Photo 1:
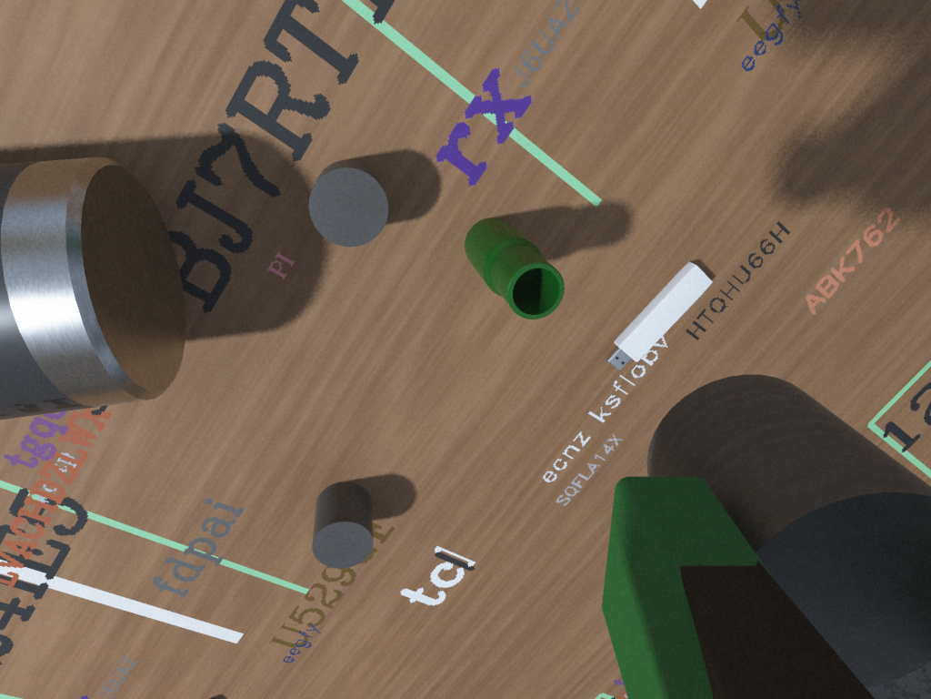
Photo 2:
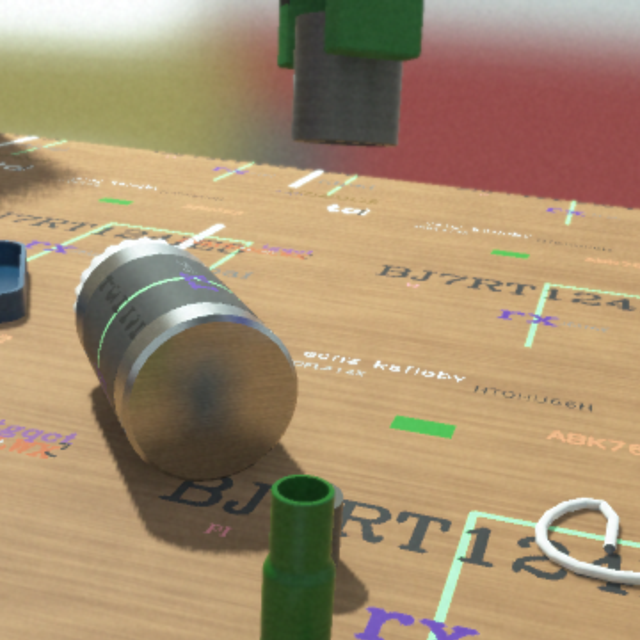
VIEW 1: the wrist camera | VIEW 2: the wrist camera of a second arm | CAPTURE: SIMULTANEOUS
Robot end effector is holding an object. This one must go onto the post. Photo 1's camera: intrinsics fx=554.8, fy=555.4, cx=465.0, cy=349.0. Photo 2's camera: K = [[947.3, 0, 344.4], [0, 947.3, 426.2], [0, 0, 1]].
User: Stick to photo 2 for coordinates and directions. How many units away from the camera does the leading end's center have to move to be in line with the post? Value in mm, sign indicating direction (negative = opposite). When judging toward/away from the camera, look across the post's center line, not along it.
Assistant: -1

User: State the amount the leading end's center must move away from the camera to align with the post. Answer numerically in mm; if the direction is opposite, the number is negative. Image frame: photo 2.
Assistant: -1

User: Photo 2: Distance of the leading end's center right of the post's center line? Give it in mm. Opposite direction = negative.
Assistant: +5

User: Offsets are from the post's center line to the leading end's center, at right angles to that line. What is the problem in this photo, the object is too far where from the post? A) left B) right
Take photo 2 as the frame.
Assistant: B

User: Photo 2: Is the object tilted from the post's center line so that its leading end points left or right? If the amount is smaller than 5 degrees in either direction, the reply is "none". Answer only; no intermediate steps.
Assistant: none

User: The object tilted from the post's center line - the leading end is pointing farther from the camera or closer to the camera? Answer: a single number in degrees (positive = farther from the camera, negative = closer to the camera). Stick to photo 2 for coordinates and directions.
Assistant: -11

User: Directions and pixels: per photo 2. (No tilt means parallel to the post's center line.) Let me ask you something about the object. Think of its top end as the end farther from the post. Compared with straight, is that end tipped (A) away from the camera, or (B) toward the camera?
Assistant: A

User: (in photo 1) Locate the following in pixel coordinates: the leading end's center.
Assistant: (734, 454)

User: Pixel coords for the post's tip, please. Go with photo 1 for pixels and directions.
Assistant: (536, 291)

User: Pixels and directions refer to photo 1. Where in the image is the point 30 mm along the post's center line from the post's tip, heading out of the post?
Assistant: (577, 334)

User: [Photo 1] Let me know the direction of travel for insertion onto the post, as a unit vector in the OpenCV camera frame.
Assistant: [-0.18, -0.40, 0.90]

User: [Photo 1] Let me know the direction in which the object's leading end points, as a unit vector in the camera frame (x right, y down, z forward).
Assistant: [0.00, -0.36, 0.93]

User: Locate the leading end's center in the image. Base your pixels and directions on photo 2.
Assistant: (344, 143)

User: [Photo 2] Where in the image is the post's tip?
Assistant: (303, 489)

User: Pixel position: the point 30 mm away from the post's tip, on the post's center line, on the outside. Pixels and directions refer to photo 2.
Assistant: (309, 376)

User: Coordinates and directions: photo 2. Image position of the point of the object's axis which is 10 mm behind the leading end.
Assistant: (347, 93)

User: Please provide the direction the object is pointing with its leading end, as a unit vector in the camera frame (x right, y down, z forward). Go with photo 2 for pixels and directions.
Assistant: [-0.05, 0.97, 0.25]

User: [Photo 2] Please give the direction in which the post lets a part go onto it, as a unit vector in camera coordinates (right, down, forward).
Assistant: [-0.06, 0.90, 0.43]

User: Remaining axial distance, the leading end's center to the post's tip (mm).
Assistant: 82 mm

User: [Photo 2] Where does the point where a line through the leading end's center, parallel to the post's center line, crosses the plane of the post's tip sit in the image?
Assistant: (322, 487)

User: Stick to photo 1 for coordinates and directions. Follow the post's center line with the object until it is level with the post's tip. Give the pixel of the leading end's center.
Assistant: (539, 273)

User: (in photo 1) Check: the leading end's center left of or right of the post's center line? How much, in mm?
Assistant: 1 mm right
